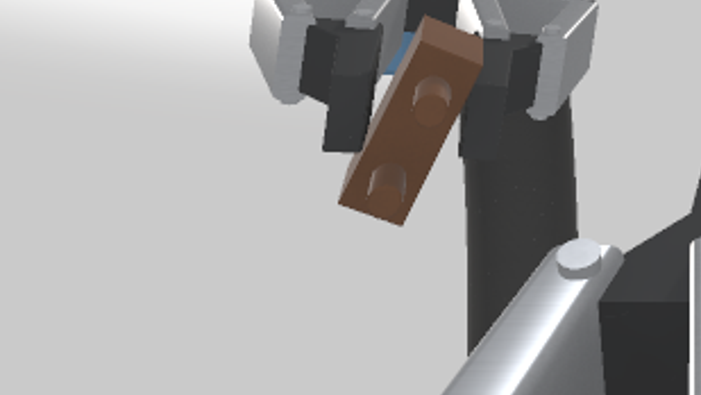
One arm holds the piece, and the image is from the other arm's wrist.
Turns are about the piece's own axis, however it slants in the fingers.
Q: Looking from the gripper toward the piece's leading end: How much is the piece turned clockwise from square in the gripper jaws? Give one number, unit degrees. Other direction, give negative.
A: -18
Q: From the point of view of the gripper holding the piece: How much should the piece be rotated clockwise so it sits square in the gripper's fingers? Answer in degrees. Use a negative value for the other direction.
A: 18
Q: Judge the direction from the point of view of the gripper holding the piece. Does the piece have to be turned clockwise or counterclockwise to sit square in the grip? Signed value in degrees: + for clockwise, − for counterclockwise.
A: 18
